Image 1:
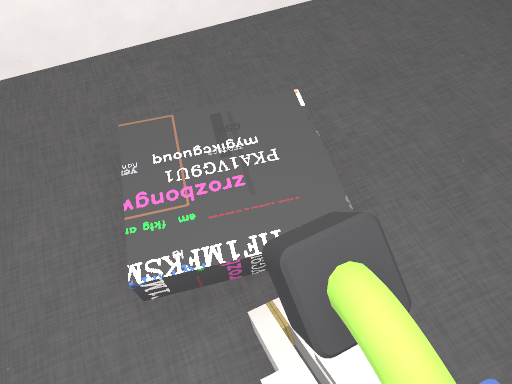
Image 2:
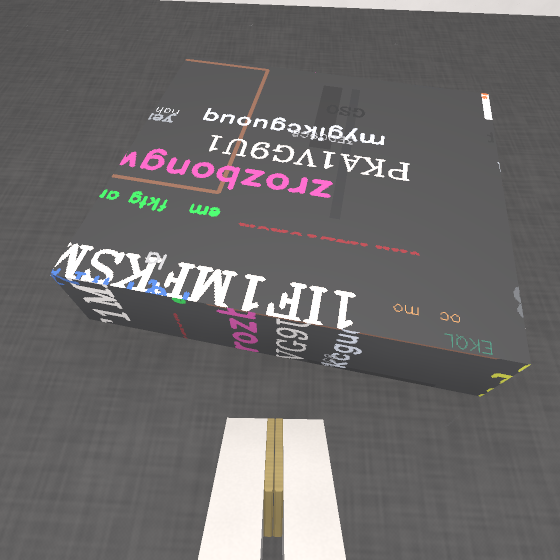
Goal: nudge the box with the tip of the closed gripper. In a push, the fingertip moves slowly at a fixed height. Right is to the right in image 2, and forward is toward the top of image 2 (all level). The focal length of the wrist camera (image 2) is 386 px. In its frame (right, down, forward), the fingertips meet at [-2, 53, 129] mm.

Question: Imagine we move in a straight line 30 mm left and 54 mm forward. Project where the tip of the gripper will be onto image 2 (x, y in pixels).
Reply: [203, 296]

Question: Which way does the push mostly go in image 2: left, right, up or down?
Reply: up

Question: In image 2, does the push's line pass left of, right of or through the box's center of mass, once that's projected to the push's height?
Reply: Left of it

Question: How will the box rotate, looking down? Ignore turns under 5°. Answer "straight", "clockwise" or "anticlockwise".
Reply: clockwise
